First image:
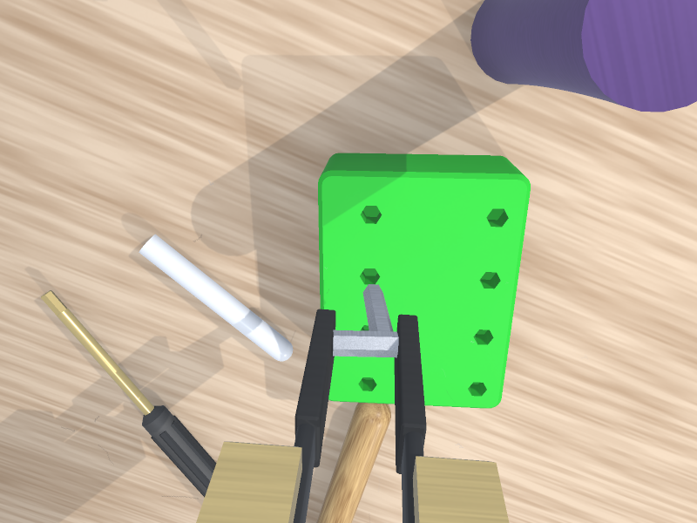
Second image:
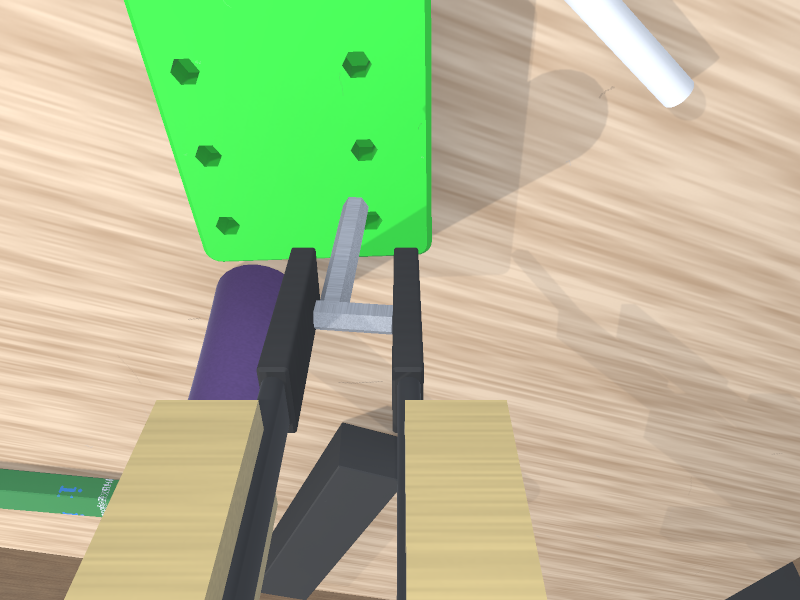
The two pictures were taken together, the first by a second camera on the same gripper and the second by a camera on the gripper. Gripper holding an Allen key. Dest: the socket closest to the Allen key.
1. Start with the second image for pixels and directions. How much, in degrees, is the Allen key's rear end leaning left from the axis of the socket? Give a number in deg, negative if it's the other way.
5.0
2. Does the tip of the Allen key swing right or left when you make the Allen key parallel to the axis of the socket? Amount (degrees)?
left, 5.0°
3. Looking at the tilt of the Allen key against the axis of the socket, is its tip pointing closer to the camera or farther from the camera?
closer
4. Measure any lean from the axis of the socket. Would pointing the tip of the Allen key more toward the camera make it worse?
Yes
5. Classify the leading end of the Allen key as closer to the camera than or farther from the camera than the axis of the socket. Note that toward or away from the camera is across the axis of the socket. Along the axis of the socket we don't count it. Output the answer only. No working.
farther
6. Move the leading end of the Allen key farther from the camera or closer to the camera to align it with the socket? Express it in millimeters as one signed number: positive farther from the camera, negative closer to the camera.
-3.9
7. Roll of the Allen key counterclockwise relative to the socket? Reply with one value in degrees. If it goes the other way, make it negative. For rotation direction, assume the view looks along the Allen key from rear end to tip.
-2.2
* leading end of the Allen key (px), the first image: x=372, y=292
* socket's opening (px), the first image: x=369, y=276
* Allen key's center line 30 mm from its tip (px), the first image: x=382, y=335
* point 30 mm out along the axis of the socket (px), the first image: x=366, y=319
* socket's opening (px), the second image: x=364, y=150
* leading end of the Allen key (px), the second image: x=356, y=205
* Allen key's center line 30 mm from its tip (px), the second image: x=335, y=297
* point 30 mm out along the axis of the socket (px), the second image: x=359, y=216
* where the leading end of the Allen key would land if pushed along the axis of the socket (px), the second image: x=359, y=163
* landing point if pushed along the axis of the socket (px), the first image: x=374, y=266
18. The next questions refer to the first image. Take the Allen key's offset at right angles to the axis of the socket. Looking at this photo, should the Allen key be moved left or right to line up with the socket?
It should be moved left.
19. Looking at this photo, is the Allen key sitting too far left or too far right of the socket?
It's sitting too far right.
